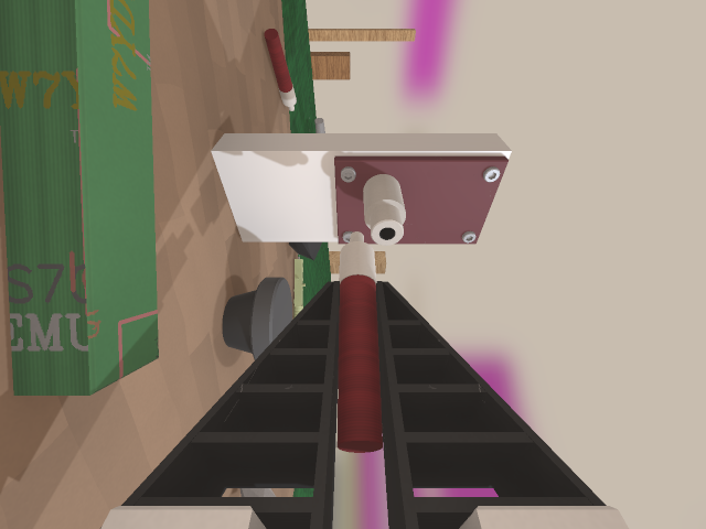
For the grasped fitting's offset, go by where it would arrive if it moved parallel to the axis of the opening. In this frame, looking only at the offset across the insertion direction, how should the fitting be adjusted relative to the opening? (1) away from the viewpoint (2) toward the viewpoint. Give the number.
1

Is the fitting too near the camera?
Yes

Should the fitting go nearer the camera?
No

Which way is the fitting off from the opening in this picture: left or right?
left

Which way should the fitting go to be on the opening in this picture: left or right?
right
